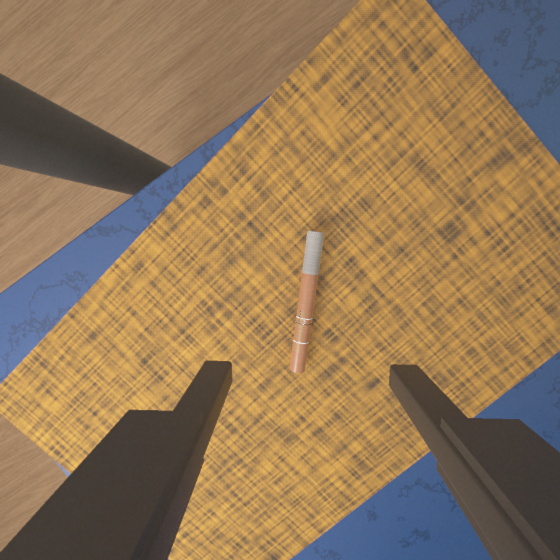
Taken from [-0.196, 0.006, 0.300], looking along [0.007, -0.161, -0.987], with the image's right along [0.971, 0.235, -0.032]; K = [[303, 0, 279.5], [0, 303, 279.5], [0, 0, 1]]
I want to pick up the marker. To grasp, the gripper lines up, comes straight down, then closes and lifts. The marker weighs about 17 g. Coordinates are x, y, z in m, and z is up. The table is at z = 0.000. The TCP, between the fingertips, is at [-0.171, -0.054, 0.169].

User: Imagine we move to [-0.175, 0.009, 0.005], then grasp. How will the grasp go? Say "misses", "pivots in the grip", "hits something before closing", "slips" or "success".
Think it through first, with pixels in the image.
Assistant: Open fingertips: [273, 233] and [347, 233]
Their height above the table: 0.005 m
Way in: clear.
The fingers overlap it by 0.012 m from their tips.
Width at the pads: 0.016 m
Once gripped, the pads press on it head-on.
Weight: about 17 g
Center of mass: [306, 302], 0.067 m horizontally from the middle of where it's gripped
The pads can hold that.
Answer: success
